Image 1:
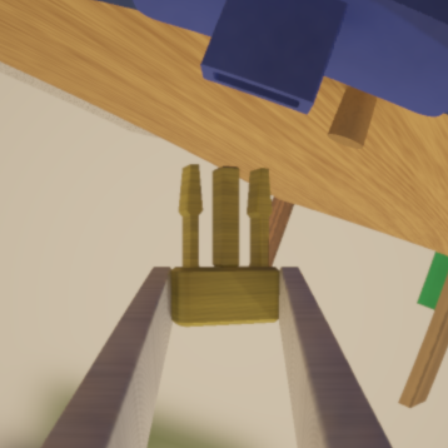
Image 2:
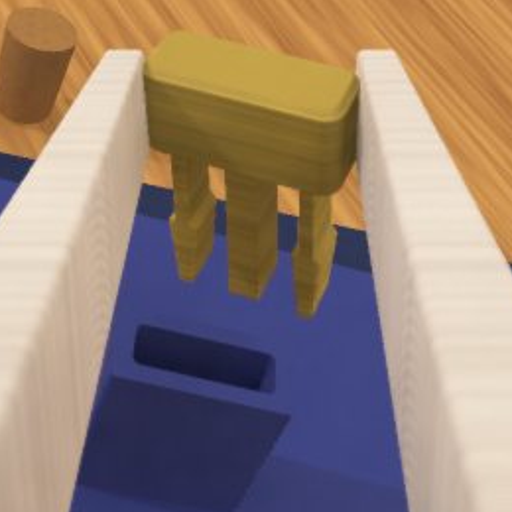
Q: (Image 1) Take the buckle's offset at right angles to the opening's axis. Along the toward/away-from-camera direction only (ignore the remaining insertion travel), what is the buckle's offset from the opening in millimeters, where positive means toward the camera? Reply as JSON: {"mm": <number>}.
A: {"mm": 3.0}

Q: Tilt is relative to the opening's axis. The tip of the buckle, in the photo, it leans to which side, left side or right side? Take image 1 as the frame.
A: left

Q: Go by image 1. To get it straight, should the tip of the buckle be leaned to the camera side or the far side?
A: Lean it 3° to the camera side.

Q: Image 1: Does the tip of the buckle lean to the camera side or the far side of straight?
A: It leans to the far side, by 3°.

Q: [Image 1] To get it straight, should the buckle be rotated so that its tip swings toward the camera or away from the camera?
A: Toward the camera
